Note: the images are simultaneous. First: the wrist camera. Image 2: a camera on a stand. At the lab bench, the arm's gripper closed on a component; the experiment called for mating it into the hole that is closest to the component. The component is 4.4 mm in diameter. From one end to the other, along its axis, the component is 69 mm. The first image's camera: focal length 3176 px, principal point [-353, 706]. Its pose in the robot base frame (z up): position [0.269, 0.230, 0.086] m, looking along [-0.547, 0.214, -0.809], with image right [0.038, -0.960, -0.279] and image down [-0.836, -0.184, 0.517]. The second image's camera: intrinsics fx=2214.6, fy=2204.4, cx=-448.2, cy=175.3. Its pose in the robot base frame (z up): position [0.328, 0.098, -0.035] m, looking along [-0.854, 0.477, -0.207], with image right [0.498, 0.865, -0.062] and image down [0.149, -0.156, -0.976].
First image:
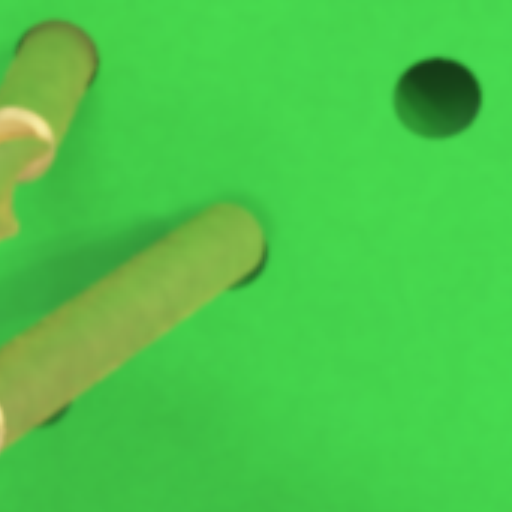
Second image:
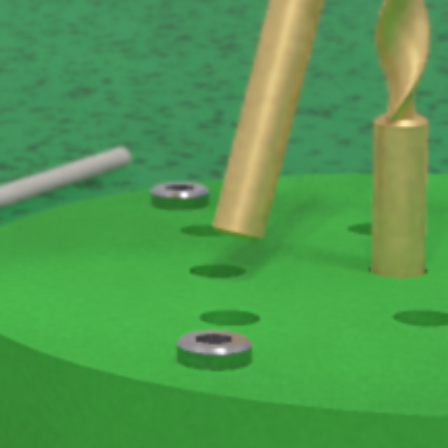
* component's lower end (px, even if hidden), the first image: [231, 237]
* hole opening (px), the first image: [226, 252]
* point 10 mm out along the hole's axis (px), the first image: [202, 323]
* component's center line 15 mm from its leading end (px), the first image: [109, 322]
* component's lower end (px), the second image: [236, 236]
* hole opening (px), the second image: [217, 271]
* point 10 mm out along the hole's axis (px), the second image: [217, 162]
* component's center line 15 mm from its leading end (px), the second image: [278, 71]
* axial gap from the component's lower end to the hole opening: 4 mm
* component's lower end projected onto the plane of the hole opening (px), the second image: [236, 277]
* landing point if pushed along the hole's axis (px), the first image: [239, 212]
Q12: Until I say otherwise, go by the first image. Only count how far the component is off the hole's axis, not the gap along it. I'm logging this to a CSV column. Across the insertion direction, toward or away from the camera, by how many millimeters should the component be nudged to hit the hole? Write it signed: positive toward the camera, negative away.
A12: -3
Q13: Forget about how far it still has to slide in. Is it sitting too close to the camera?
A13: Yes
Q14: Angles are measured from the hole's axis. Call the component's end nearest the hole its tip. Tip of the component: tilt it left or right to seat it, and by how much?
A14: Left by 19°
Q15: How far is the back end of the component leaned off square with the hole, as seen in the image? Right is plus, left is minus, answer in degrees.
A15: -19°
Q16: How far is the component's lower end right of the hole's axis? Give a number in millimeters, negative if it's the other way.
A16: 0
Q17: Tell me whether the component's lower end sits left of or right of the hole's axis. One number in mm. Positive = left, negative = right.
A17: 0
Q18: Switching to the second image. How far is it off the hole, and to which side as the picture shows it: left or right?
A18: 2 mm to the right
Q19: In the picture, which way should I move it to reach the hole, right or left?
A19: left
